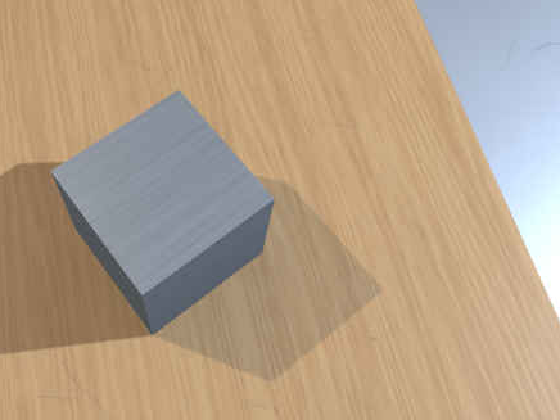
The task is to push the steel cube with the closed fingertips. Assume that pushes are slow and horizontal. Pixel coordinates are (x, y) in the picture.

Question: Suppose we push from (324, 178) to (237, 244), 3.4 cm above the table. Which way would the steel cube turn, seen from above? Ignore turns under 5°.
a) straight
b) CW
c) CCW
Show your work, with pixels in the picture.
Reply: In the picture, it goes mostly left.
The center of mass is at (165, 215). Projected to the push's height, it's at (164, 207).
The push's line passes below the center of mass.
Pushing left, below the center of mass, turns it clockwise.
Answer: b
